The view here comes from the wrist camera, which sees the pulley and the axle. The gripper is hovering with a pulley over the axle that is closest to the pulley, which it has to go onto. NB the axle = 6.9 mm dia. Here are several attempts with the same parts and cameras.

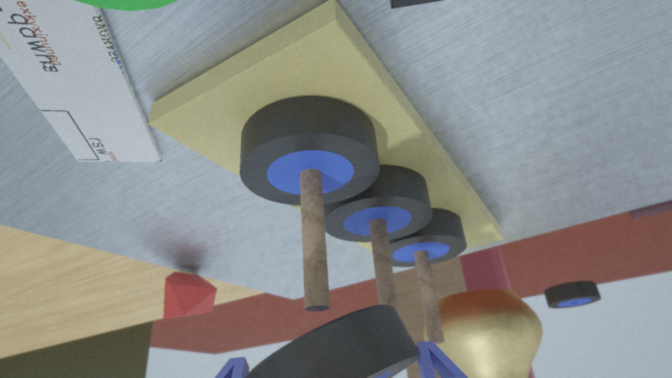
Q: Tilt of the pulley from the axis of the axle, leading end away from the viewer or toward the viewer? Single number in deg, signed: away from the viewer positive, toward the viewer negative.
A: +3
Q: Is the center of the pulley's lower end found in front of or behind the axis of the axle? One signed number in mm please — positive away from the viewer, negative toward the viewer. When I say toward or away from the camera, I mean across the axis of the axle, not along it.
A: +2.4
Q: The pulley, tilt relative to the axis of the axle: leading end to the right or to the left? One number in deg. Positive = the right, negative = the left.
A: -22
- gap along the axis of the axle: 9.4 mm

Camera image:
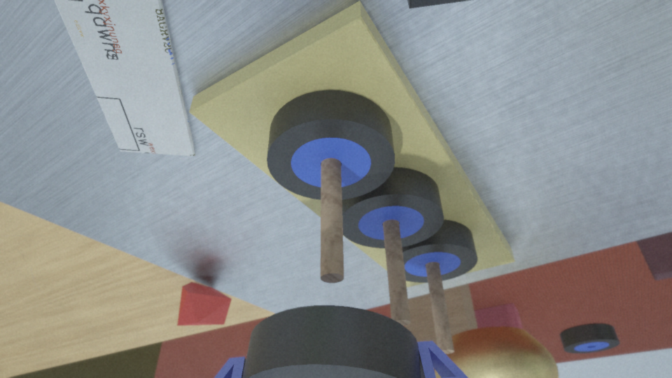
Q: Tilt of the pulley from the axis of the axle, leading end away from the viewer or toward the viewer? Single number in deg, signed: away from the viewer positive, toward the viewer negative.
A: +8
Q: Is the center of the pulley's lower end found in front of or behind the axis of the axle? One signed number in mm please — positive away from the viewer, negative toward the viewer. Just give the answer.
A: +1.2
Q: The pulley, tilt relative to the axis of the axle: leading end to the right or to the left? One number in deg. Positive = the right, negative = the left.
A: +4
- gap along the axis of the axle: 18.4 mm

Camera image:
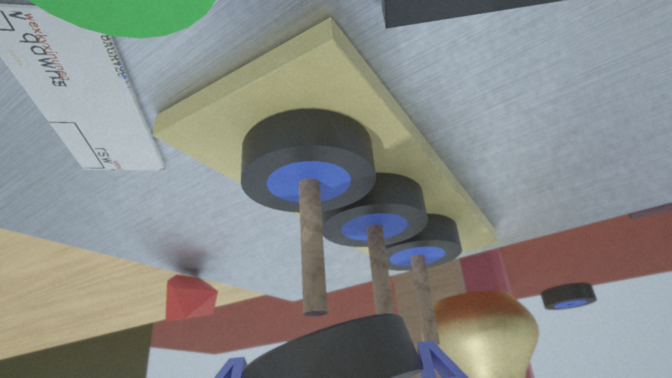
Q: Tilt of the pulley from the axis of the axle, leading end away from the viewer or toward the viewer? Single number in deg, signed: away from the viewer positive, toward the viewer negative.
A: +1
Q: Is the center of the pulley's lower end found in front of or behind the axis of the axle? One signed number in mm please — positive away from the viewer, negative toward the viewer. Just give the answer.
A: -3.5
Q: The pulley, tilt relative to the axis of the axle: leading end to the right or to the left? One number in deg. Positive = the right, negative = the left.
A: -14
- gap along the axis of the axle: 9.3 mm

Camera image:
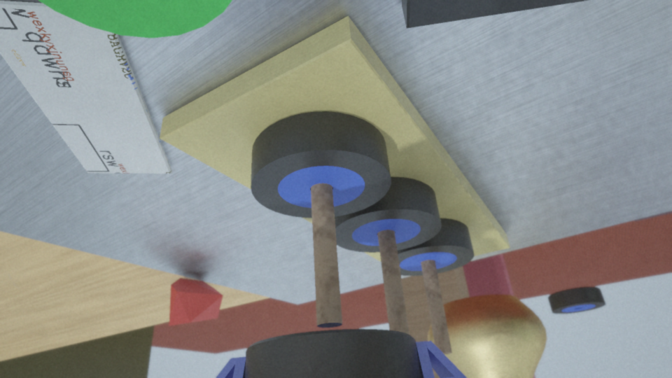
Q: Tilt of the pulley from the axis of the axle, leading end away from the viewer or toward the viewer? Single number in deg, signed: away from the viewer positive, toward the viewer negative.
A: 0
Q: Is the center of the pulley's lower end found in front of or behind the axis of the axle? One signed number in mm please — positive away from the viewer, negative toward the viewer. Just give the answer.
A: 0.0
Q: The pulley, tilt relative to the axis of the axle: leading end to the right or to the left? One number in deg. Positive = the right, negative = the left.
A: 0
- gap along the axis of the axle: 5.0 mm

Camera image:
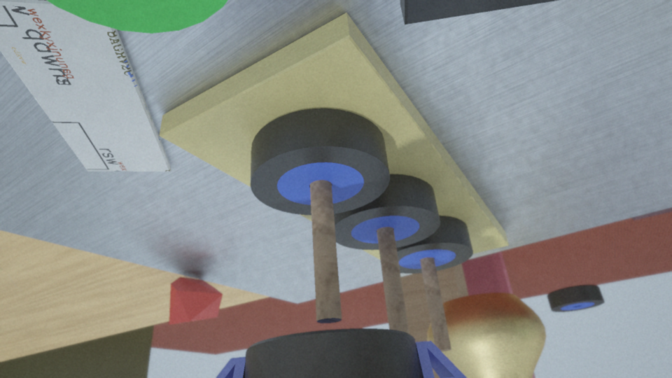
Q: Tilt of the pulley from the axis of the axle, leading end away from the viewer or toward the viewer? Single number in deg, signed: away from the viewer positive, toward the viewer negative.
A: 0
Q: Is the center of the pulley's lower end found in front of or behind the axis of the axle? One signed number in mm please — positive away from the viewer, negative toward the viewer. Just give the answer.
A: 0.0
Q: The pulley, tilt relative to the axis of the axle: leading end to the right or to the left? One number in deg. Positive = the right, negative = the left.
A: 0
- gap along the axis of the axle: 6.2 mm
